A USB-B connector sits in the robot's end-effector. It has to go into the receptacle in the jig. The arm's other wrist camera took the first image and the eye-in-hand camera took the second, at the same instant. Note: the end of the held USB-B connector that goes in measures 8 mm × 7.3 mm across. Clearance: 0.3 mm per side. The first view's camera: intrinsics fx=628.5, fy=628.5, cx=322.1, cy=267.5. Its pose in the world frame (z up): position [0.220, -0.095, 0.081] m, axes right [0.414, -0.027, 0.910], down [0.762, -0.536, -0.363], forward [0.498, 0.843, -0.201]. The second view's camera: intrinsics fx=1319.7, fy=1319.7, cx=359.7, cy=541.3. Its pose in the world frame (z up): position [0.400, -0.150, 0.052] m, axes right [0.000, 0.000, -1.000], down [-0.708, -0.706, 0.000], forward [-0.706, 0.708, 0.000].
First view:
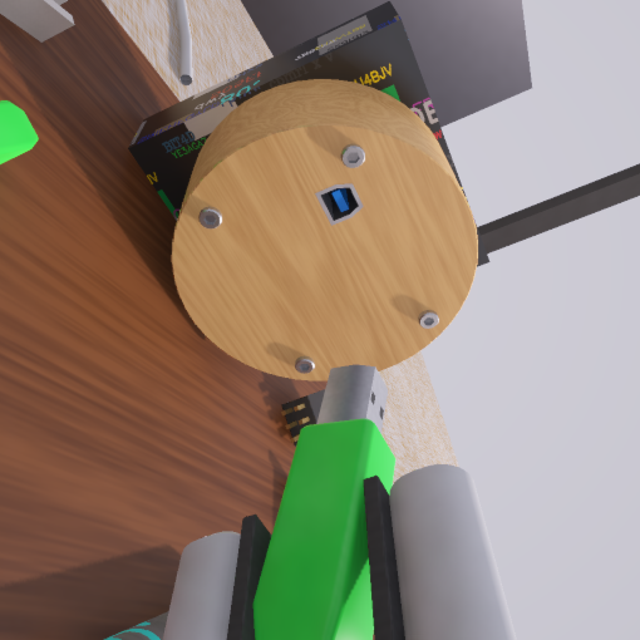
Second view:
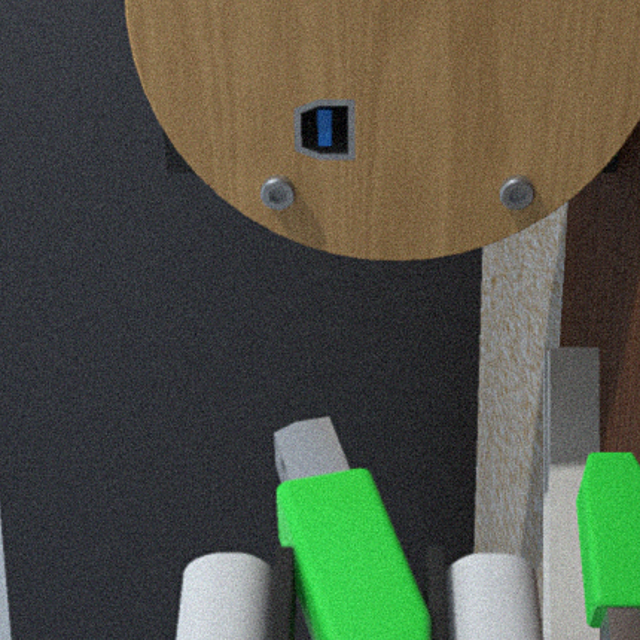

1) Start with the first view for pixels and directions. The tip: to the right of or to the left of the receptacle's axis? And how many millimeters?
left, 0.5 mm
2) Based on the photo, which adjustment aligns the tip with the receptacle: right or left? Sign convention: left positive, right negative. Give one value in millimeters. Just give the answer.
-0.5
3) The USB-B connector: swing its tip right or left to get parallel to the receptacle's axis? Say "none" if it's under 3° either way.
left
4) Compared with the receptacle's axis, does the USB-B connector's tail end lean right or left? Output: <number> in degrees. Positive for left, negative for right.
14
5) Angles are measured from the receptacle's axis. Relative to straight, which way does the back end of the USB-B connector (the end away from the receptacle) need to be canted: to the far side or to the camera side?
Camera side
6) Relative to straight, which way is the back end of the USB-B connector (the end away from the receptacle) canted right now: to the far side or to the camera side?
Far side
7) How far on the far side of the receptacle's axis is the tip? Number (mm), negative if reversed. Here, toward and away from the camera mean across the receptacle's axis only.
-7.0
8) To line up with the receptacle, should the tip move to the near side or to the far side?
far side
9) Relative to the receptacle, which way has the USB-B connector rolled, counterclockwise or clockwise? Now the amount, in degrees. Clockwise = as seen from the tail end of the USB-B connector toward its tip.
0°
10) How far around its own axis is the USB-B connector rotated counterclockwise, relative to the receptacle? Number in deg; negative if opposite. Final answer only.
0
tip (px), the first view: [361, 380]
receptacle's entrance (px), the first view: [340, 202]
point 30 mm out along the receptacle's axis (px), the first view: [348, 264]
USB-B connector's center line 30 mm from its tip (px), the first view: [324, 561]
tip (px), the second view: [301, 444]
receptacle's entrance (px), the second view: [324, 130]
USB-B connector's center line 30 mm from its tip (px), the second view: [360, 605]
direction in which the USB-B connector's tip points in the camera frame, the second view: [-0.26, -0.67, 0.70]
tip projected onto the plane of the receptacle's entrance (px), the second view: [315, 167]
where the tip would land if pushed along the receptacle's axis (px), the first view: [335, 179]
